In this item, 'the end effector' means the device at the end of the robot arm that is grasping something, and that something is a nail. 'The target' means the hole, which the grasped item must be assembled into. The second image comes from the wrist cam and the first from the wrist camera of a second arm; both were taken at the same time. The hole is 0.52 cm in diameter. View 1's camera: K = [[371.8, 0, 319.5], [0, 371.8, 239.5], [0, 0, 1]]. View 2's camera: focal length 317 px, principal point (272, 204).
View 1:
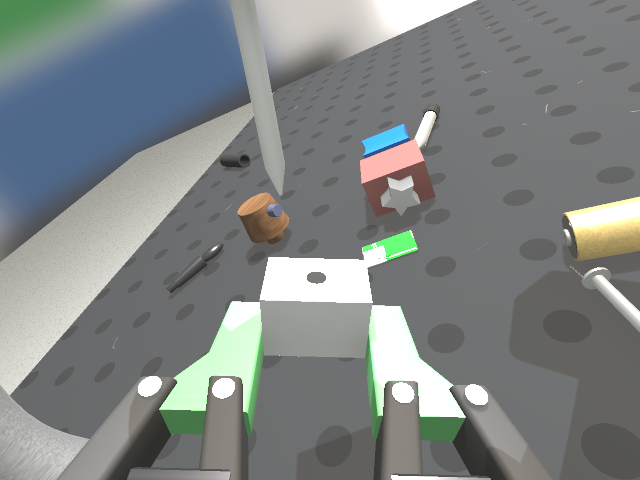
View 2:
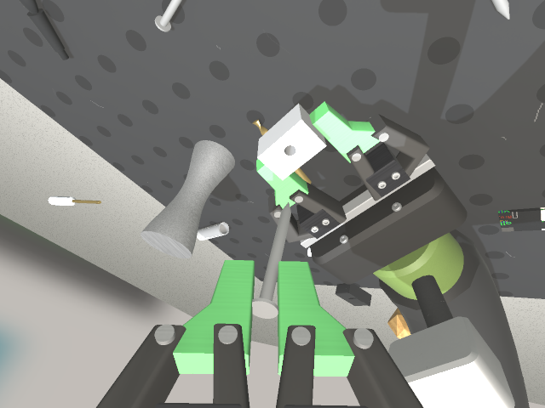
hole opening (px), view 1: (316, 275)
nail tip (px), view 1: (280, 194)
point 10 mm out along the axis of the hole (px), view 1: (317, 242)
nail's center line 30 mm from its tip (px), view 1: (247, 26)
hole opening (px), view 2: (290, 151)
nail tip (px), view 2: (288, 203)
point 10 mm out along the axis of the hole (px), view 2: (291, 162)
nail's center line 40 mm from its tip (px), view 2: (269, 285)
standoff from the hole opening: 25 mm
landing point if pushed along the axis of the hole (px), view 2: (286, 170)
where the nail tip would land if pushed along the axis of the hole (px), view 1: (283, 289)
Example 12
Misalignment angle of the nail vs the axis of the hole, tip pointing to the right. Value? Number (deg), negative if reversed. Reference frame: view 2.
11
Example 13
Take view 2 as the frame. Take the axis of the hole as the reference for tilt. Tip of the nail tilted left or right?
Right
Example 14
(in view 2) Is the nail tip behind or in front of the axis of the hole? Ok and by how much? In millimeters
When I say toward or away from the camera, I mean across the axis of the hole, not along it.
behind, 10 mm
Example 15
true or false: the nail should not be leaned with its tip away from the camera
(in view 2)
false
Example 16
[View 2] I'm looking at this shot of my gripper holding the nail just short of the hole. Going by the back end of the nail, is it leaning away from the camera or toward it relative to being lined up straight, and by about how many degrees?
Away from the camera, 2°
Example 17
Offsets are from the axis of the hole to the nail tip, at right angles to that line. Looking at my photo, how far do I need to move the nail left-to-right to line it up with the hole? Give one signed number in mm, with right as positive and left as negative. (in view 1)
+8 mm
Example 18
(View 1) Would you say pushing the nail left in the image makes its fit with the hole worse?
Yes
